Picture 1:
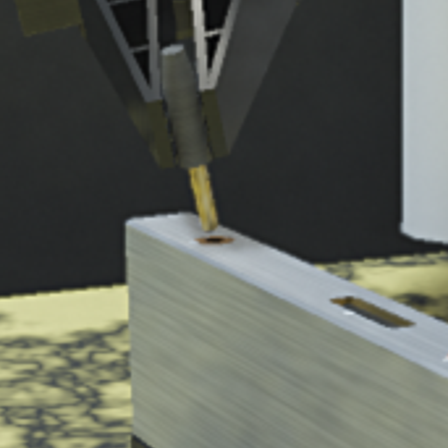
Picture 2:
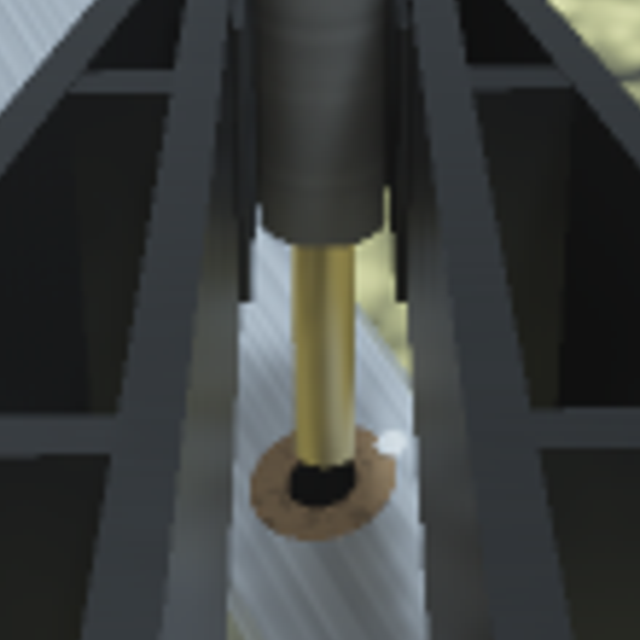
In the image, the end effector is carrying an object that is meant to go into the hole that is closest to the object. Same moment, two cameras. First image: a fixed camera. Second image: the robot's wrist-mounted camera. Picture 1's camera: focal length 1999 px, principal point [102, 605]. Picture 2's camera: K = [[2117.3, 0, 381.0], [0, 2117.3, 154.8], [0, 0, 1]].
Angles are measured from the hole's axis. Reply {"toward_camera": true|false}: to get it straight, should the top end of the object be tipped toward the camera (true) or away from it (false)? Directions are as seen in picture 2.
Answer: {"toward_camera": true}

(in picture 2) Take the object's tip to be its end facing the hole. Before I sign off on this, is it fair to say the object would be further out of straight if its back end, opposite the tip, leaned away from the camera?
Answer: Yes

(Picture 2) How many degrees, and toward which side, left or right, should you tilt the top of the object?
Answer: 12 degrees, left

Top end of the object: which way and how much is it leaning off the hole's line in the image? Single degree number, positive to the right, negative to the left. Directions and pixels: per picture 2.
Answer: 12°

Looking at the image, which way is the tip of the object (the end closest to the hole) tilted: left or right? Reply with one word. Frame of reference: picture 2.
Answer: left
